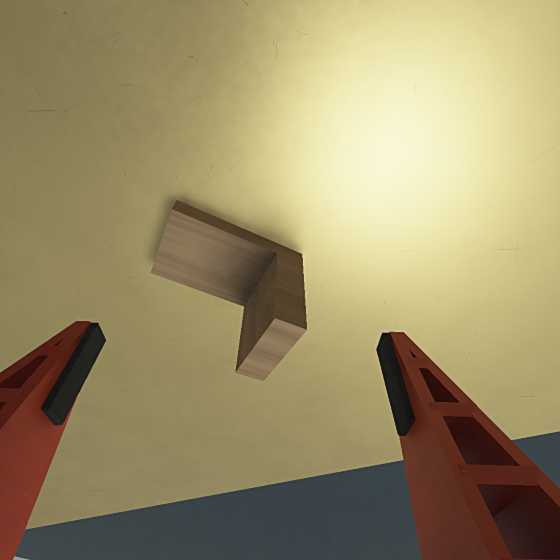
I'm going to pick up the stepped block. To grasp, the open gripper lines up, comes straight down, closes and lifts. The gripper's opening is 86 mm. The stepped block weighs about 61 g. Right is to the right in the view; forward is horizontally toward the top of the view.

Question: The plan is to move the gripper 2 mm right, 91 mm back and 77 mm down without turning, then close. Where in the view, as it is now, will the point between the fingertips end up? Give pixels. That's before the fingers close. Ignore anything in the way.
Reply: (266, 335)

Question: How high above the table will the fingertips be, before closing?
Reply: 35 mm

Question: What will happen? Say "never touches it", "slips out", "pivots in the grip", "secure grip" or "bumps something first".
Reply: secure grip

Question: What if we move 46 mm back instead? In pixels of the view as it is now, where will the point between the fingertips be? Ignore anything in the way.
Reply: (250, 410)

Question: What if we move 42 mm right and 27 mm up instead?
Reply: (397, 422)

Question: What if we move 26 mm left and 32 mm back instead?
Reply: (177, 391)

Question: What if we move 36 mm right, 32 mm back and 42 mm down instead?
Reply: (331, 311)
